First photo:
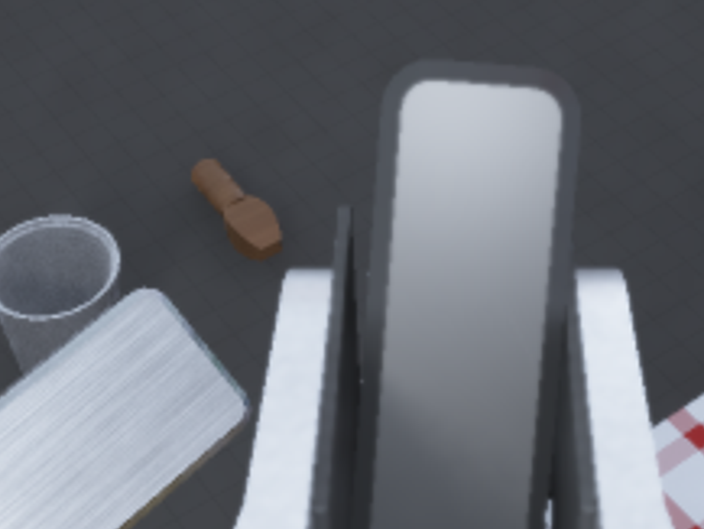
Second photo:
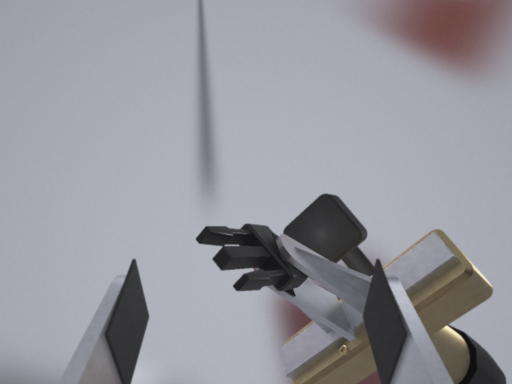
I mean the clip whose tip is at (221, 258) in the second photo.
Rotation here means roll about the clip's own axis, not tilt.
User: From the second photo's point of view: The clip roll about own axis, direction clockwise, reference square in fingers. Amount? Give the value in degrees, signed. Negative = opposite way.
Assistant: -4
